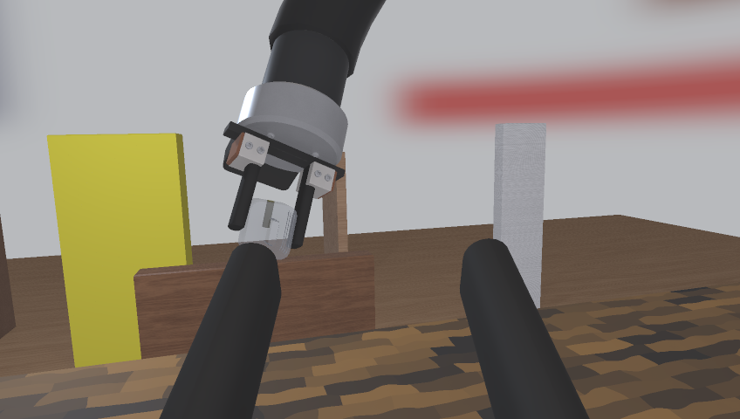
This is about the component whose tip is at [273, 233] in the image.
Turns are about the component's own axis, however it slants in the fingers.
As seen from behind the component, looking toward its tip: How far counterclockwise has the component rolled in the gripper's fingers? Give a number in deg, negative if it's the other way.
-10

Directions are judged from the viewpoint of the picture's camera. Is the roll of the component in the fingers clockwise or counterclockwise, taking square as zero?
Counterclockwise

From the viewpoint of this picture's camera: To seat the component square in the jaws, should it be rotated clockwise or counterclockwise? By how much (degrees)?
Clockwise, 10°

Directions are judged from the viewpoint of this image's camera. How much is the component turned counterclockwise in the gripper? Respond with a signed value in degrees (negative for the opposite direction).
10
